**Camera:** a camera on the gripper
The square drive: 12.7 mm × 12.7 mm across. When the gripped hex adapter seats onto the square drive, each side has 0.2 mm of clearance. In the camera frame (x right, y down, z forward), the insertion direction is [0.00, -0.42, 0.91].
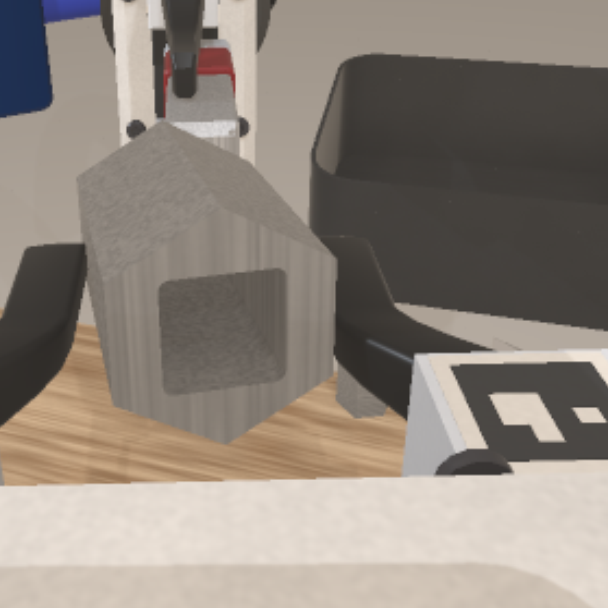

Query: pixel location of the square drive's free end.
(203, 161)
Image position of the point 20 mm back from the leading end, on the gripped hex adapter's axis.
(195, 275)
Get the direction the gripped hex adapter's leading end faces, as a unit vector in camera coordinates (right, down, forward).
[-0.19, -0.36, 0.91]
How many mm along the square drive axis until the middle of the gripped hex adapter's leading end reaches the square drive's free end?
28.4 mm
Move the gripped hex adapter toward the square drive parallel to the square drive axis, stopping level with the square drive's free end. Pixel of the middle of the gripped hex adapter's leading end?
(169, 146)
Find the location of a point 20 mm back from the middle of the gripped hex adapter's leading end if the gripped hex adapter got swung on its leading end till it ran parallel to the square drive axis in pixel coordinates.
(162, 285)
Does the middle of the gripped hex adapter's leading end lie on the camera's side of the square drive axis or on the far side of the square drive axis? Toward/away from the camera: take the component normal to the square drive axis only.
camera's side
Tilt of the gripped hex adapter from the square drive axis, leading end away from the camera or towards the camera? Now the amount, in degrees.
3° away
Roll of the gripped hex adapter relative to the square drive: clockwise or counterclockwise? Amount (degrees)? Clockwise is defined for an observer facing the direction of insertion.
0°
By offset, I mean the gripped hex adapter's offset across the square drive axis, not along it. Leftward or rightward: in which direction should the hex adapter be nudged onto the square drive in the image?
Rightward
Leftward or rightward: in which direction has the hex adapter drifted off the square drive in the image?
Leftward
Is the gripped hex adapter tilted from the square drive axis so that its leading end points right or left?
left
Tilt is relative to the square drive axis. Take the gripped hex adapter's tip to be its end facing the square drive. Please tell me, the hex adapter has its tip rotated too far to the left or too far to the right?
Too far to the left.
